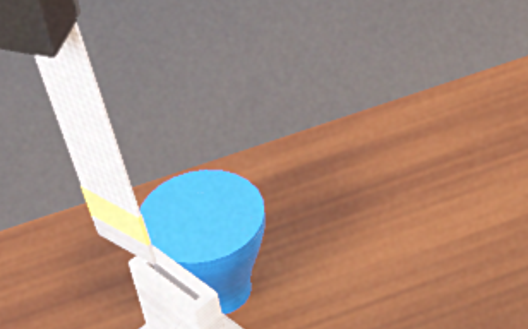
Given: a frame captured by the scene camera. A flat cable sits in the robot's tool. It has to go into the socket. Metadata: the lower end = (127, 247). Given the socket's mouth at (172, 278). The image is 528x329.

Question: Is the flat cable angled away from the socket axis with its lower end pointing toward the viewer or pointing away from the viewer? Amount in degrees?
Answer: Away, 1.5°

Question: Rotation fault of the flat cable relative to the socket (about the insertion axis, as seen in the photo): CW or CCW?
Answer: CCW

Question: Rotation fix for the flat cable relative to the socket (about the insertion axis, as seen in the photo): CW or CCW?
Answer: CW

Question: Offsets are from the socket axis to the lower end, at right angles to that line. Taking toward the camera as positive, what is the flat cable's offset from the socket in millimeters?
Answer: -2 mm
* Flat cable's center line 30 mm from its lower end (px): (74, 96)
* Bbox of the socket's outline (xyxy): [144, 257, 201, 299]
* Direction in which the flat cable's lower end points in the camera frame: [0.06, 0.65, 0.76]
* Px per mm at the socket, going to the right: 7.2
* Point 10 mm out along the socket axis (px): (159, 230)
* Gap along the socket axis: 6 mm
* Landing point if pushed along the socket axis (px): (136, 277)
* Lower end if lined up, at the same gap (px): (164, 247)
